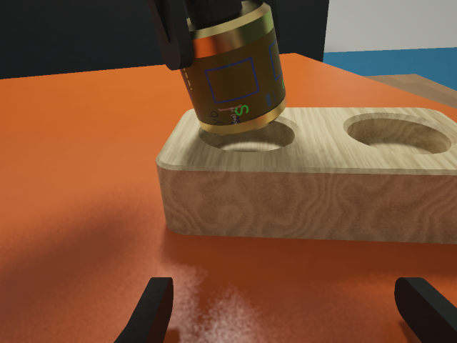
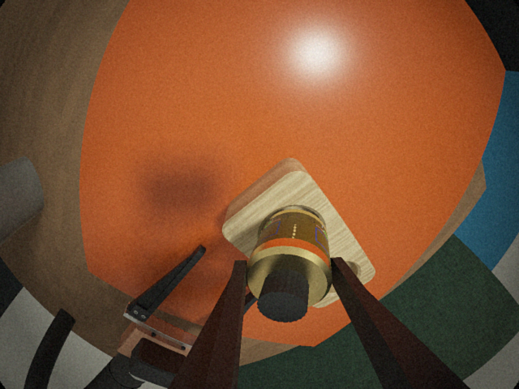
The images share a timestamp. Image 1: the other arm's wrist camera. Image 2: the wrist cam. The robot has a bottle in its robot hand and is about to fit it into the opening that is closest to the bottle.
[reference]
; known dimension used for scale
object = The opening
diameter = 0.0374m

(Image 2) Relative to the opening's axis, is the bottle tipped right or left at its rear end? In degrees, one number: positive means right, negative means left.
-12
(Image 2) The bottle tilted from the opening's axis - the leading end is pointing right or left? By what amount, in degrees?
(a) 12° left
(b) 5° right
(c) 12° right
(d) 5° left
c
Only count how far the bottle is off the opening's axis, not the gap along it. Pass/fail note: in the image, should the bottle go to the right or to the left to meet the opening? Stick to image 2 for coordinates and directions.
To the left
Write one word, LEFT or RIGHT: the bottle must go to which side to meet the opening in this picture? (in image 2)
LEFT
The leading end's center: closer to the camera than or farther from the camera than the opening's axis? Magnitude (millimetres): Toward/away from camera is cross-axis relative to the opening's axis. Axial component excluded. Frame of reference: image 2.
closer, 2.9 mm
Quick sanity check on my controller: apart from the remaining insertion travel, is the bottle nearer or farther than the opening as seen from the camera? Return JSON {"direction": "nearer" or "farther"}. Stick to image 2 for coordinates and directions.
{"direction": "nearer"}
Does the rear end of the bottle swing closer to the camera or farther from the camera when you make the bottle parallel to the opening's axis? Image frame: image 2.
farther
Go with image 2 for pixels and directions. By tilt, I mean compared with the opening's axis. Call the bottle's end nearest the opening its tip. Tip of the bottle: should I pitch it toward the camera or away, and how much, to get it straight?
Toward, 9°
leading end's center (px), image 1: (243, 114)
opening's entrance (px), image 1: (248, 129)
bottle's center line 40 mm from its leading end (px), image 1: (215, 9)
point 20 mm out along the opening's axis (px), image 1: (248, 80)
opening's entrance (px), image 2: (292, 235)
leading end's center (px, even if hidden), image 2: (294, 237)
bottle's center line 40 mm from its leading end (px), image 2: (285, 289)
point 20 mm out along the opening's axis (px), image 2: (298, 258)
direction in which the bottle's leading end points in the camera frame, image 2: [0.24, -0.32, 0.92]
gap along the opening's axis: 5.8 mm
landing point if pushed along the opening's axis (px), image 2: (293, 231)
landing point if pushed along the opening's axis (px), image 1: (243, 127)
